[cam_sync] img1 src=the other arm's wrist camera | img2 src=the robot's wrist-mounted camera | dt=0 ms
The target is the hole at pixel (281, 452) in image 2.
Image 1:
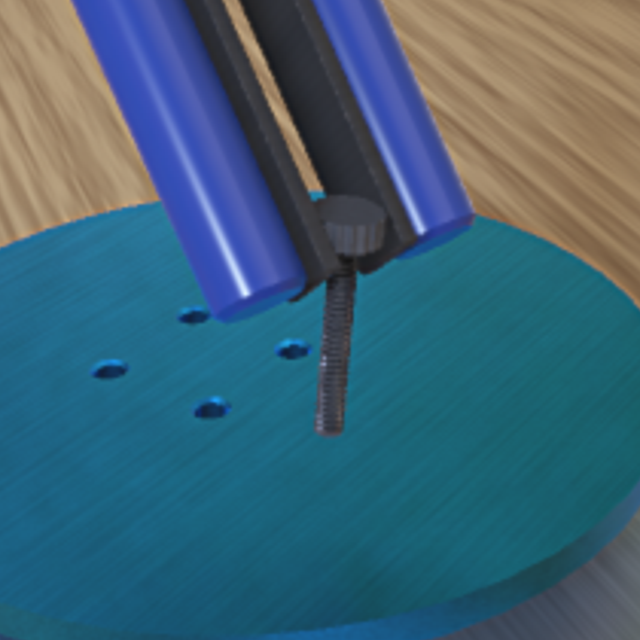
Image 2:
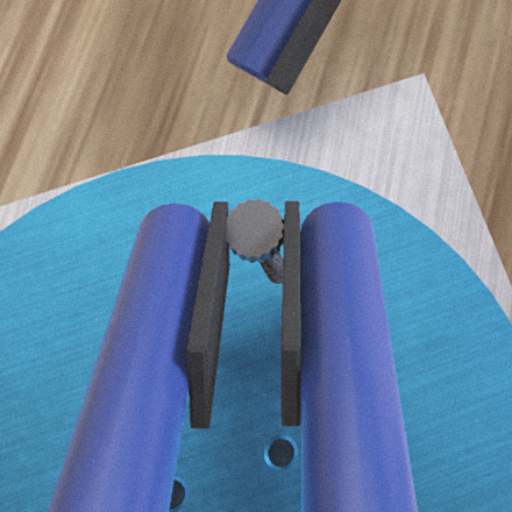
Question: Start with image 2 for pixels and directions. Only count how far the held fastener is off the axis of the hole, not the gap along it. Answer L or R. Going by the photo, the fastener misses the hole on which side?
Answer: L
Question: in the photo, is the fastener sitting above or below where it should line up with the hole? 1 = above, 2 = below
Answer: 1
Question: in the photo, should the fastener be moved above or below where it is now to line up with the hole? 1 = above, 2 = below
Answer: 2
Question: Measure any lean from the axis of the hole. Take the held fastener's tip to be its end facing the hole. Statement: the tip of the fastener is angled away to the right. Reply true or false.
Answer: true
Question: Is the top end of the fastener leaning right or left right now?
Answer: Left
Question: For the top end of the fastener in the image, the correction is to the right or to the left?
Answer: right
